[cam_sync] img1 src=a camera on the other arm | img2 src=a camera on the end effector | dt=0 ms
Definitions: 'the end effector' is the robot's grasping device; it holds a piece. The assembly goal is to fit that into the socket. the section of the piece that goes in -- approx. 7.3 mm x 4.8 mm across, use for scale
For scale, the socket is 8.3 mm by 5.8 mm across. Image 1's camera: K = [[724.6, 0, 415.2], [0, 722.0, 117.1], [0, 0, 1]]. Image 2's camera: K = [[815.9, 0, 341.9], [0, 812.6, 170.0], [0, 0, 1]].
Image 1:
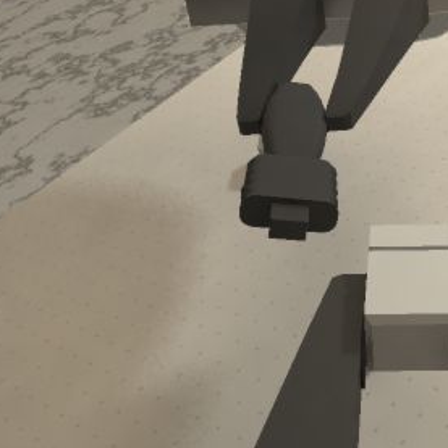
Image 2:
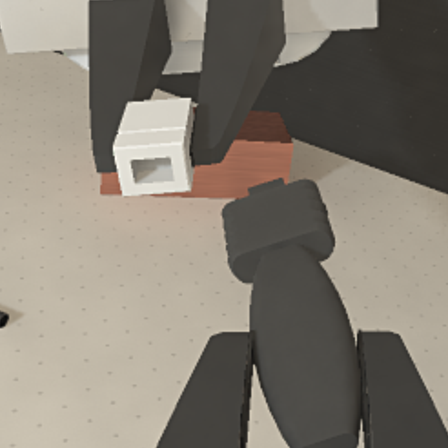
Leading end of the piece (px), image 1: (288, 230)
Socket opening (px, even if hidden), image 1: (411, 250)
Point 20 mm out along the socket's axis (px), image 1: (410, 189)
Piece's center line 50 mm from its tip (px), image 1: (295, 116)
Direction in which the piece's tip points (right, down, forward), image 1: [0.12, 0.45, -0.89]
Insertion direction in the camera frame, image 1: [0.01, 0.47, -0.88]
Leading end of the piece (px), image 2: (268, 191)
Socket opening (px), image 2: (152, 170)
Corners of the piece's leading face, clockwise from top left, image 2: (247, 187), (282, 176), (288, 195), (254, 206)
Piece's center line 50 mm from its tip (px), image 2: (307, 362)
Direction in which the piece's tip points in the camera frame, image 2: [-0.20, -0.49, 0.85]
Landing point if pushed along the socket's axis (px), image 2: (267, 169)
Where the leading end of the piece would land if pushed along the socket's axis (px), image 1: (281, 260)
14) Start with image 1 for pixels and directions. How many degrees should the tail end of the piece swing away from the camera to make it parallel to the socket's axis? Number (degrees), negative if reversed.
-2.0
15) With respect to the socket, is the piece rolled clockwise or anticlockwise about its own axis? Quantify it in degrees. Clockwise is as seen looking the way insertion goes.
Anticlockwise, 11.3°
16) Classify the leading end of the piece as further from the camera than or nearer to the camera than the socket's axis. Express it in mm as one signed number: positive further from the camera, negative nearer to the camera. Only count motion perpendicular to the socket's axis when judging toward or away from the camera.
+5
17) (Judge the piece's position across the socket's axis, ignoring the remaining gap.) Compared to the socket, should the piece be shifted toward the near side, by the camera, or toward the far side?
Toward the near side, 5 mm.
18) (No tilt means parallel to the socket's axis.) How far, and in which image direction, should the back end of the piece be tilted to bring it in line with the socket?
5.8° to the right
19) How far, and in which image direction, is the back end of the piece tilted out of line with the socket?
5.8° to the left
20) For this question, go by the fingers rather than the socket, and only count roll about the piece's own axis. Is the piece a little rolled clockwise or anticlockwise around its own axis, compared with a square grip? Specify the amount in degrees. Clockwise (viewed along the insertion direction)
Anticlockwise, 15.1°
